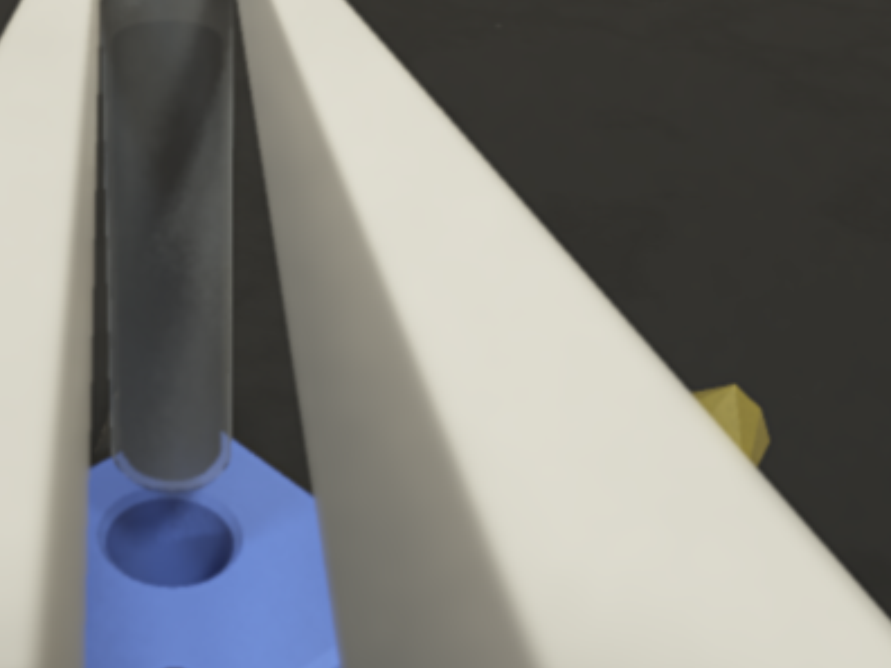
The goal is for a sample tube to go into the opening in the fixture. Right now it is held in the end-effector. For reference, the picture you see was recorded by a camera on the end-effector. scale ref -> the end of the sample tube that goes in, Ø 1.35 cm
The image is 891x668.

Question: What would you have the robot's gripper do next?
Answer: It's lined up and straight, so push it straight in.
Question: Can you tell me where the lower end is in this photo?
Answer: (171,457)
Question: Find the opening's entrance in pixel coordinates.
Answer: (169,534)
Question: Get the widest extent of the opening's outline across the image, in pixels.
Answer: 128 px
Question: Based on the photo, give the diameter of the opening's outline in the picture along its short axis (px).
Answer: 89 px
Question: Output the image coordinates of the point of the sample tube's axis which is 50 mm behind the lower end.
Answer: (167,48)
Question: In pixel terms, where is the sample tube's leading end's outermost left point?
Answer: (117,456)
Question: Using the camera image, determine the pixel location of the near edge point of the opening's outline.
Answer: (169,581)
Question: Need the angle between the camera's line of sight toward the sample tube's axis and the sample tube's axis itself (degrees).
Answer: 53 deg
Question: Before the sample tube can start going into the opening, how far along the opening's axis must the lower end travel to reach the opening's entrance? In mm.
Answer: 10 mm
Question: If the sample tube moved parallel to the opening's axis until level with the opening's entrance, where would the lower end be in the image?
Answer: (171,534)
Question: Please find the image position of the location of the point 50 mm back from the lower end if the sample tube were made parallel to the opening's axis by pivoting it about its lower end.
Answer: (169,50)
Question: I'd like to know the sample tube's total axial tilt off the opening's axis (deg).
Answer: 1 deg
